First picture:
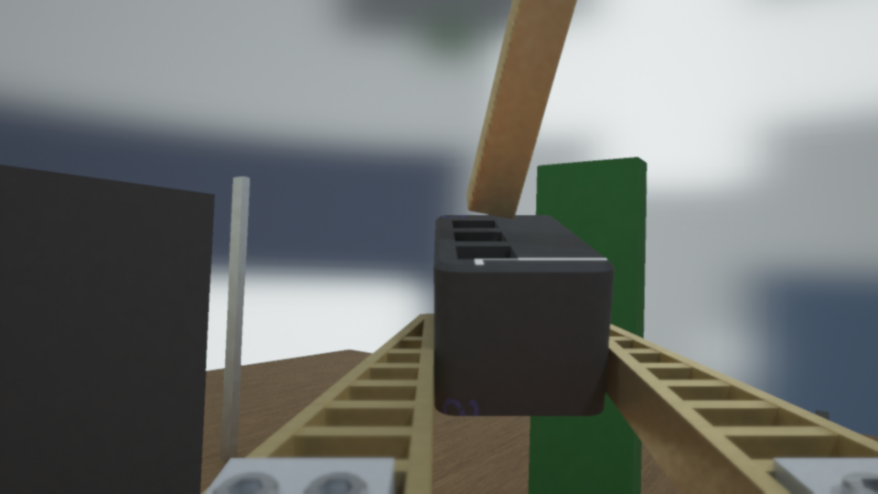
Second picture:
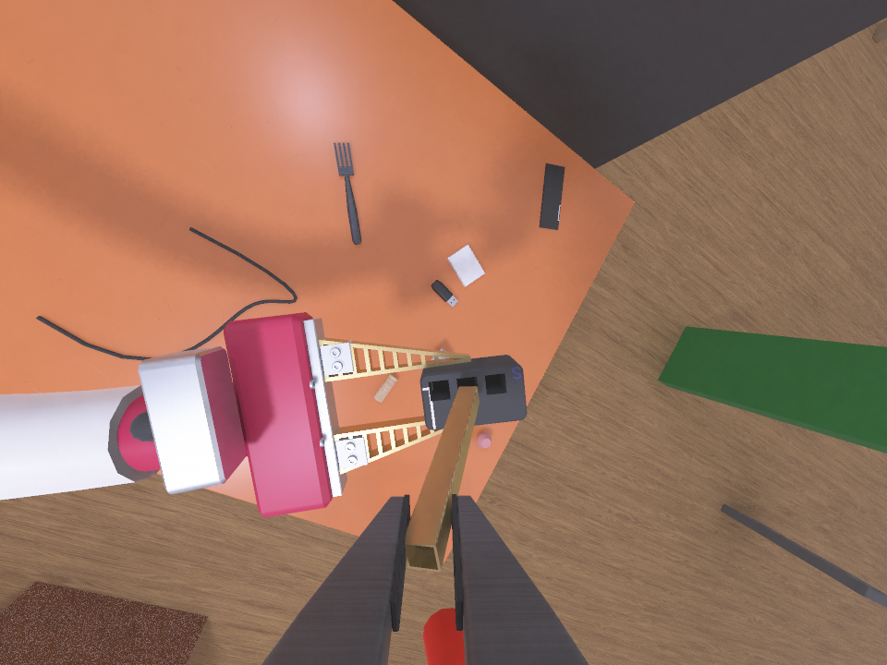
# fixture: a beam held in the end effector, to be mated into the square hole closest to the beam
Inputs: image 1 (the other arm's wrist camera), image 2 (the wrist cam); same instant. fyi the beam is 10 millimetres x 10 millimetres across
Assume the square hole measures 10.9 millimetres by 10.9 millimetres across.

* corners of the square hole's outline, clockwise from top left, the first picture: (453, 231), (501, 231), (507, 241), (454, 241)
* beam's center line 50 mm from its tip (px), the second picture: (449, 461)
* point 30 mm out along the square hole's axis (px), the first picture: (481, 92)
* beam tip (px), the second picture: (469, 394)
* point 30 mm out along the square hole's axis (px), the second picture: (472, 406)
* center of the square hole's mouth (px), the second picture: (467, 387)
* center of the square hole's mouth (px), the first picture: (479, 236)
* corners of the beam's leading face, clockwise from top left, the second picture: (458, 386), (477, 386), (479, 403), (460, 403)
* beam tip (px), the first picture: (489, 206)
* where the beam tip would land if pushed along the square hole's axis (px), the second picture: (468, 391)
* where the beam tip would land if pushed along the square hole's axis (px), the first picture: (489, 236)
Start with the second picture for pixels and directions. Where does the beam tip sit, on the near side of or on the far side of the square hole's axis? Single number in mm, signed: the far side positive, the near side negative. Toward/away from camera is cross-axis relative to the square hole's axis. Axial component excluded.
2.1
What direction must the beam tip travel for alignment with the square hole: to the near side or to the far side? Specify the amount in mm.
near side, 2.1 mm
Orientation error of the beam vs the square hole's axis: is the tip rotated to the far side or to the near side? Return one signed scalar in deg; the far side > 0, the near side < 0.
-10
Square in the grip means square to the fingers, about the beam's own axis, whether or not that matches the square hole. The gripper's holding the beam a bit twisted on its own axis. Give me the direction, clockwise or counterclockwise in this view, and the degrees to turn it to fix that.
Clockwise, 8°
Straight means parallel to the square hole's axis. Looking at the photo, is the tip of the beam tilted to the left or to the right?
To the right.
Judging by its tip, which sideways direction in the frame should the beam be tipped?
Left
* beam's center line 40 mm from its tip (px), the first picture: (542, 4)
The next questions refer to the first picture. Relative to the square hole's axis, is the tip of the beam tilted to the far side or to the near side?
far side
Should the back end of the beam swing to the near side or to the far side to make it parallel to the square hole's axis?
far side
